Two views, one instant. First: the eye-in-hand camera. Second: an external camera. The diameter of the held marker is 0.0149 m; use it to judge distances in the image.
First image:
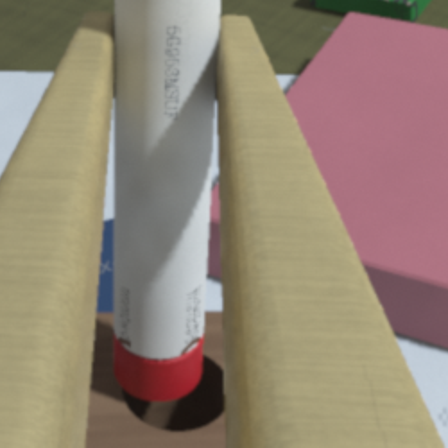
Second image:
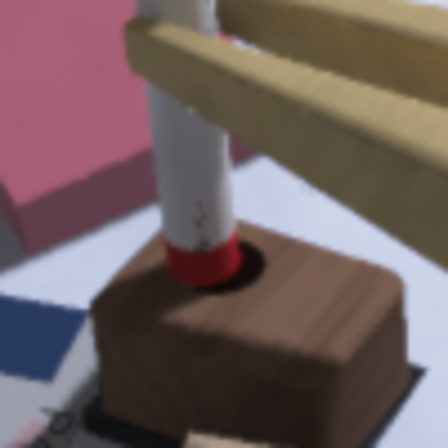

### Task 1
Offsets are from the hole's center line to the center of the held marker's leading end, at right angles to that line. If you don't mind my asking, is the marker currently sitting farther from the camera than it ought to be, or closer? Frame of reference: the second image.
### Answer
closer

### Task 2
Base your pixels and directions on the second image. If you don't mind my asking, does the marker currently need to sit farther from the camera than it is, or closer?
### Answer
farther

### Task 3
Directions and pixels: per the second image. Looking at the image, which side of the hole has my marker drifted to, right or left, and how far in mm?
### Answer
Left, 4 mm

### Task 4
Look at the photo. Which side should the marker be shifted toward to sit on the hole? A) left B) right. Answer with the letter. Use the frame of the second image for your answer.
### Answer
B
